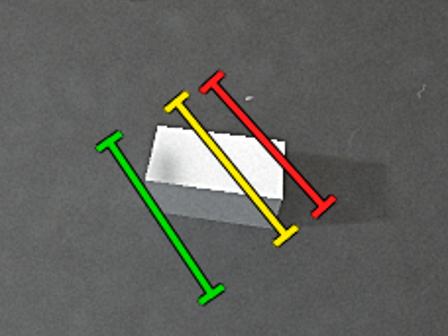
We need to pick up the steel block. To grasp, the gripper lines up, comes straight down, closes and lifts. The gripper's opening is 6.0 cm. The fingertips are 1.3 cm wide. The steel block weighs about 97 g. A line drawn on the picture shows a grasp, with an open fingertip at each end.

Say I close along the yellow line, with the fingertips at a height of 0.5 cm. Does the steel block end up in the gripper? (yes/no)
yes
